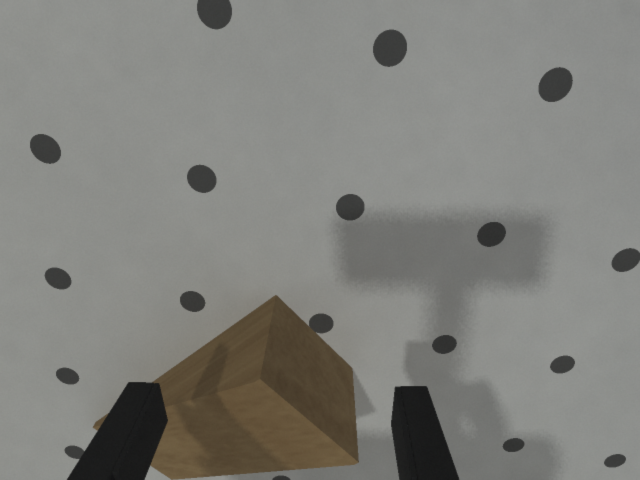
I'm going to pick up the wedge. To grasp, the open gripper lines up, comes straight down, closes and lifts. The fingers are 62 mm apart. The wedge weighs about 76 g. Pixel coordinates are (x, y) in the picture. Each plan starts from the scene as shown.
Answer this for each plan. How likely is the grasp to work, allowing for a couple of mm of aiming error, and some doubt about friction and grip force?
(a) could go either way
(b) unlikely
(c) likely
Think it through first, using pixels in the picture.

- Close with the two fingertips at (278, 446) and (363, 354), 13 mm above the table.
Way in: a finger hits the wedge at (262, 472).
Answer: b

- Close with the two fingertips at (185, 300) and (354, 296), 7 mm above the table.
Way in: clear.
The fingers overlap it by 36 mm from their tips.
They meet a corner or a slope.
That's too steep for friction to hold.
Answer: b

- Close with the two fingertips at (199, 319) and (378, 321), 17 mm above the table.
Way in: clear.
The fingers overlap it by 26 mm from their tips.
They only catch its edge, so the first finger pushes it aside.
Answer: b
